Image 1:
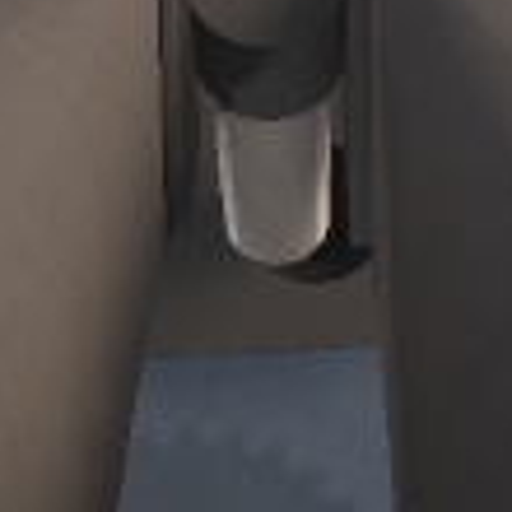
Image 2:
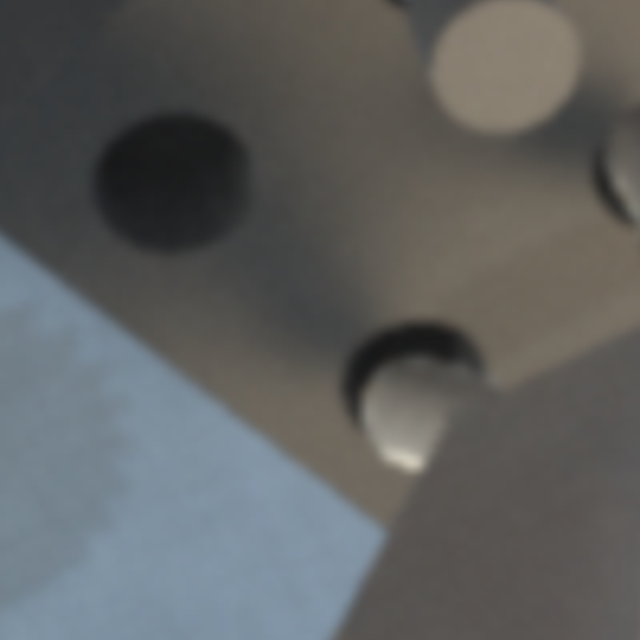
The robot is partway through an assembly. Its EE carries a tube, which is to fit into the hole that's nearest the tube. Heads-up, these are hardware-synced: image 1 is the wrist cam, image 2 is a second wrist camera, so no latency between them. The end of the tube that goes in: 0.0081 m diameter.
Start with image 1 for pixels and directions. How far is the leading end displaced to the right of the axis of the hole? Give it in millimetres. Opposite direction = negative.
-3
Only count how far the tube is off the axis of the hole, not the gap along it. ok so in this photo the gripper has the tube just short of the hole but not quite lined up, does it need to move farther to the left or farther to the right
farther to the right
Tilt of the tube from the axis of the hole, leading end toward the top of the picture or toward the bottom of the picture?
down
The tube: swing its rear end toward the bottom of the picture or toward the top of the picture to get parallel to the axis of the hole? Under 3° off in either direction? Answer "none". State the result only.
down
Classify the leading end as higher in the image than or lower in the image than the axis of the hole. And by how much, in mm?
0 mm
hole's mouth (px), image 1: (315, 213)
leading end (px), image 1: (277, 222)
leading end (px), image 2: (404, 406)
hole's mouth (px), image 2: (414, 382)
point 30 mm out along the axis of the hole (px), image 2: (495, 620)
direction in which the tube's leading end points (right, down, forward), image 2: [-0.63, -0.11, 0.77]
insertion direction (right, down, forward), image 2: [-0.27, -0.48, 0.83]
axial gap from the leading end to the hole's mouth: 6 mm
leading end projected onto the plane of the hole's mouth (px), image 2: (389, 361)
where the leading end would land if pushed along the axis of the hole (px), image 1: (278, 214)
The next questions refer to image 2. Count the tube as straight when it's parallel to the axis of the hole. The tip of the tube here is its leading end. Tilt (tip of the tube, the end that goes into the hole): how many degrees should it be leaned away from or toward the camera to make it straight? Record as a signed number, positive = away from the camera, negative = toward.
-12.8°
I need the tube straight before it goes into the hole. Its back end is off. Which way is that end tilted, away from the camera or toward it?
Toward the camera.
